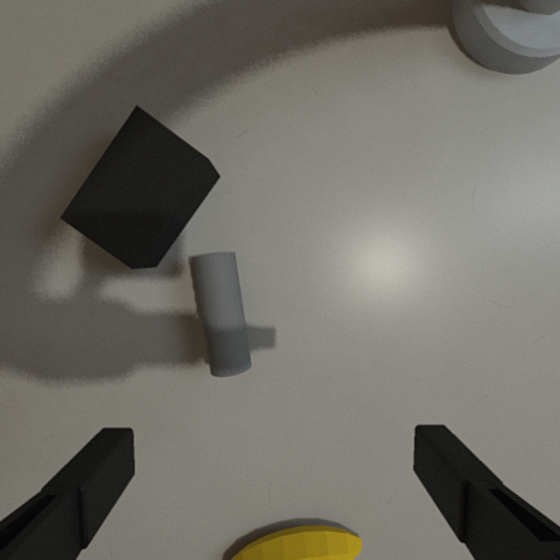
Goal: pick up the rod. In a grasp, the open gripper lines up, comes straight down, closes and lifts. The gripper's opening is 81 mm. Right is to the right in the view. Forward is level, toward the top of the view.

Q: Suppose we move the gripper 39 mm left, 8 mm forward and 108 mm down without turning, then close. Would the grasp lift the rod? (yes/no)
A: yes

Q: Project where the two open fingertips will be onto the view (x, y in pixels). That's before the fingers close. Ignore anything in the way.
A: [153, 331] and [277, 330]

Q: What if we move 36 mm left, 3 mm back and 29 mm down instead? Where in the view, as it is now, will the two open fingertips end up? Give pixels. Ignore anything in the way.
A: [76, 411] and [286, 409]

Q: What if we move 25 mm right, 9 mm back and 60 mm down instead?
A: [243, 389] and [405, 388]

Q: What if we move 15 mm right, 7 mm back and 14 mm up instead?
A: [171, 516] and [497, 511]

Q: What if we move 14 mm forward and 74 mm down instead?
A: [199, 336] and [349, 335]

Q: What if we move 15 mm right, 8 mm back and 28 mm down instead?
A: [210, 423] and [417, 421]
